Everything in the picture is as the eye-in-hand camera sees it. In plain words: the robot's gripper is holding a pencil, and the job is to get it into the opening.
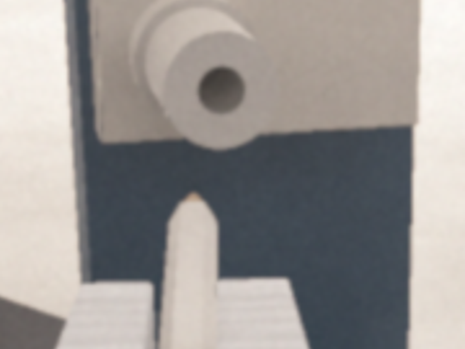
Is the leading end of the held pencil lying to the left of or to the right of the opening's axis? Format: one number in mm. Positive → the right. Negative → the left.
-6

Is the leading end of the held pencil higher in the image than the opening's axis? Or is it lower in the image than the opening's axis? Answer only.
lower

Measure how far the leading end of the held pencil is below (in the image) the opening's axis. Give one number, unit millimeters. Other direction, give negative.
15
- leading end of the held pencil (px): (193, 194)
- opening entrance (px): (221, 90)
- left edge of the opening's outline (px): (197, 91)
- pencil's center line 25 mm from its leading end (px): (192, 237)
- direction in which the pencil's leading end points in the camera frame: [-0.01, -0.39, 0.92]
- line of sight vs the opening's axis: 14°
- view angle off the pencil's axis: 15°

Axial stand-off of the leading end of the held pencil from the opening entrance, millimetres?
Hard to tell from nearly end-on: roughly 0 to 19 mm. A look from the side would settle it.
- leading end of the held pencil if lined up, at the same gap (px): (229, 100)
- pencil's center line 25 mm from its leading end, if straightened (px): (217, 235)
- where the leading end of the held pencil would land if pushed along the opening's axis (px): (187, 182)
